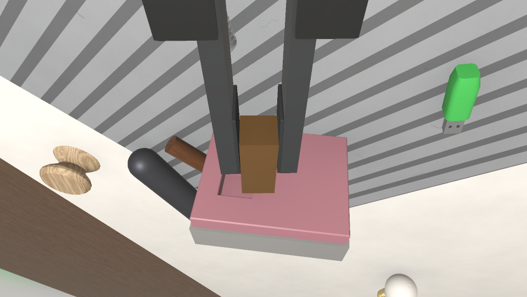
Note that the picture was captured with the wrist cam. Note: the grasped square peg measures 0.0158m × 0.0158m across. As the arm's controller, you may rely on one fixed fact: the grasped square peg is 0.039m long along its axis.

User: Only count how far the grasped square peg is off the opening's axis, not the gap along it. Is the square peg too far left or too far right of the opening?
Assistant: right

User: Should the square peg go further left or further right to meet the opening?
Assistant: left

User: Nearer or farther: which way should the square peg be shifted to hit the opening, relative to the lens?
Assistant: Farther

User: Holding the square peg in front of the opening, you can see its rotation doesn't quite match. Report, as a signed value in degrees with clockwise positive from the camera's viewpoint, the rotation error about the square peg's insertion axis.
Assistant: -8 degrees

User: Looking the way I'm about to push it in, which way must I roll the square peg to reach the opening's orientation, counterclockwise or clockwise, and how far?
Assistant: Clockwise, 8°.
